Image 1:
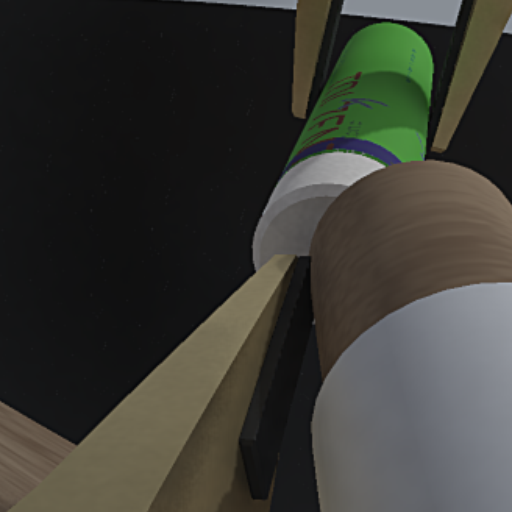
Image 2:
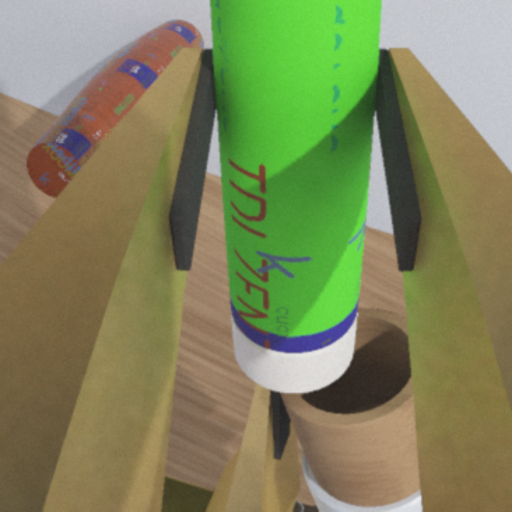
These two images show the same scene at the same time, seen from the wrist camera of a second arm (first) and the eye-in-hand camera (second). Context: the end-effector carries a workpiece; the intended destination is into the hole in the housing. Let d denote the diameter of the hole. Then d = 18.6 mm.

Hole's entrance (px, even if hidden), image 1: (416, 259)
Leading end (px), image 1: (331, 263)
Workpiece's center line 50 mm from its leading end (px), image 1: (373, 111)
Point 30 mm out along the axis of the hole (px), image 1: (378, 152)
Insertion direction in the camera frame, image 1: [0.22, 0.45, -0.87]
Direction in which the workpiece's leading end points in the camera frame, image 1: [0.01, 0.44, -0.90]
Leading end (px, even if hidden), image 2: (293, 348)
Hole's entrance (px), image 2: (352, 363)
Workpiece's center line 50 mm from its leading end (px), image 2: (295, 64)
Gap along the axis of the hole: 1.9 mm
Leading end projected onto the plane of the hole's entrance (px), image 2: (296, 355)
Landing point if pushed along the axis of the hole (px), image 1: (333, 272)

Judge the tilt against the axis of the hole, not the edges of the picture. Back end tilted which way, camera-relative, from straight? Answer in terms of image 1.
Away from the camera.

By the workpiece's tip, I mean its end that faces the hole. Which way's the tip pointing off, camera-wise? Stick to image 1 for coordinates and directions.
Toward the camera.

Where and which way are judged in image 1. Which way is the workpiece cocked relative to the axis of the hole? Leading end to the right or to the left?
Left

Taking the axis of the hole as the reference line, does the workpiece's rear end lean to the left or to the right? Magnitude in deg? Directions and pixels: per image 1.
Right, 12.1°
